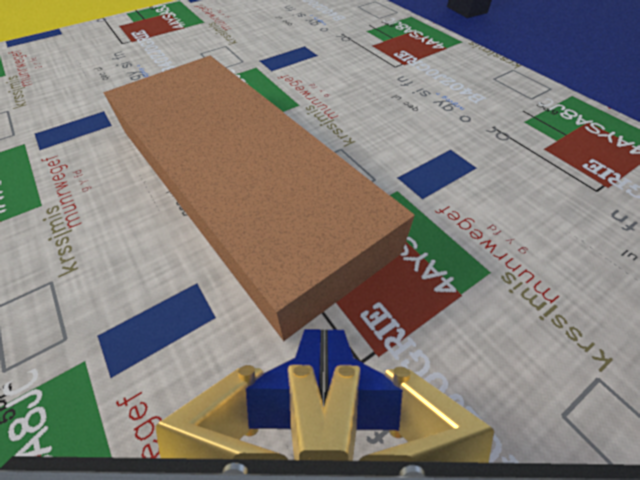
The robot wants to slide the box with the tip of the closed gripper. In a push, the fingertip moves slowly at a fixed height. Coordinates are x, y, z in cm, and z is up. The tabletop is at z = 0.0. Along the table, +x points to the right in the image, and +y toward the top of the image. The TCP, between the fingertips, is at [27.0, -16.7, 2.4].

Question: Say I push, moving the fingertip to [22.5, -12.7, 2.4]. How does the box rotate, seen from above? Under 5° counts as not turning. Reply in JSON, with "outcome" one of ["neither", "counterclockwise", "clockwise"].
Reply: {"outcome": "clockwise"}

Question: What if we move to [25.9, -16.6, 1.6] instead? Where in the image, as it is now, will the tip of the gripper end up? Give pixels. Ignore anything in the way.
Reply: [293, 351]
